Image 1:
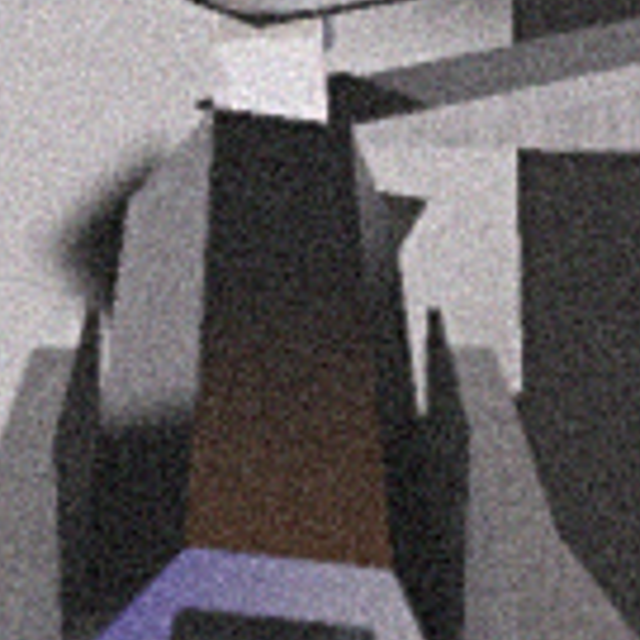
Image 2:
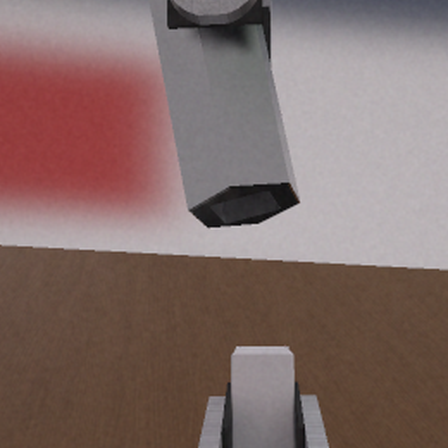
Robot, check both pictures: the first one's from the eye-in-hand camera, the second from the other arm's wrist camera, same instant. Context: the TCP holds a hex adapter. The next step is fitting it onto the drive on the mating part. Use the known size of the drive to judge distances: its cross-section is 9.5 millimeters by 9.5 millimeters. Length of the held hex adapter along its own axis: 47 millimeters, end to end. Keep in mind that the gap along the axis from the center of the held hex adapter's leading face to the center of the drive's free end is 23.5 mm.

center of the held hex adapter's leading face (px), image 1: (264, 218)
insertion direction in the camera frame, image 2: [0.02, 0.98, -0.17]
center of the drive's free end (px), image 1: (269, 98)
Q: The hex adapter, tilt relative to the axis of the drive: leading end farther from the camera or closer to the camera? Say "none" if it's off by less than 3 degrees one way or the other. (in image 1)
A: closer
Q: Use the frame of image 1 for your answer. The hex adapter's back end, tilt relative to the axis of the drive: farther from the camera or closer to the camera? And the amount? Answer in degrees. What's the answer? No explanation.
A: 10 degrees farther
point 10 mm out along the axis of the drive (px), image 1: (267, 132)
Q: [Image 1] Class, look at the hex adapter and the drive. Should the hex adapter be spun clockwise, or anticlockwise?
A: anticlockwise
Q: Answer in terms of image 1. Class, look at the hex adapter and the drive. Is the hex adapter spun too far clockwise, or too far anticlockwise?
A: clockwise
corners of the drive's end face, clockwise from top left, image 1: (218, 55), (312, 48), (319, 140), (225, 146)
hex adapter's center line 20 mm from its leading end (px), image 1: (263, 379)
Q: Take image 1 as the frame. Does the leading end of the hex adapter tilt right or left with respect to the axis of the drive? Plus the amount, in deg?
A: 1 degree left
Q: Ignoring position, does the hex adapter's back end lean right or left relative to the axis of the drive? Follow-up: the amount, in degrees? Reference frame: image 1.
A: 1 degree right
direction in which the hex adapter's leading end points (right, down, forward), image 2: [0.20, 0.97, -0.17]
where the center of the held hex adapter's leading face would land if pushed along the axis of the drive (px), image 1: (268, 125)
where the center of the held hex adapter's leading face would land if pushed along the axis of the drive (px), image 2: (247, 349)
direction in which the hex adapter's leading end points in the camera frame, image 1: [-0.03, -0.46, 0.89]
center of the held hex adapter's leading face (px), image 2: (246, 207)
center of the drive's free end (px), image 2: (262, 349)
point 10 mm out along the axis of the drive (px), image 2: (261, 287)
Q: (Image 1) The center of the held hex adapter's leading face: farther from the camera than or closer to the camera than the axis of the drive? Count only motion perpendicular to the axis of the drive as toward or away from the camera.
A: farther
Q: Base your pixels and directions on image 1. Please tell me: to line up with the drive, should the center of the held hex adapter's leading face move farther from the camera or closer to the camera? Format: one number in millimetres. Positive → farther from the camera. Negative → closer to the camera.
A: -2
